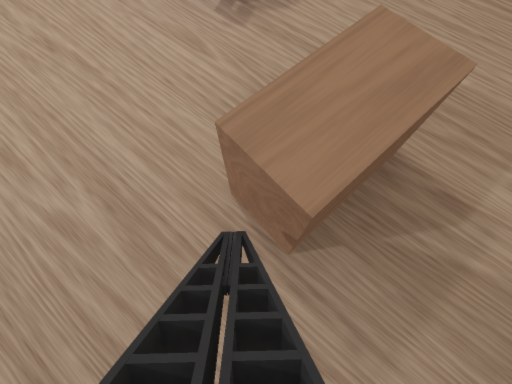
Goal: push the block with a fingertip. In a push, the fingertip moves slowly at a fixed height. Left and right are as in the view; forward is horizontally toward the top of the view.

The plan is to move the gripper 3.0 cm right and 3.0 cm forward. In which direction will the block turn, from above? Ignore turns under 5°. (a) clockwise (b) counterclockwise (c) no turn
c

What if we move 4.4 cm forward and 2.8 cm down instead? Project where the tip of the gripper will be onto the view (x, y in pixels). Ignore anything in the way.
[239, 178]

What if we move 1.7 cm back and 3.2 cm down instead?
[237, 278]
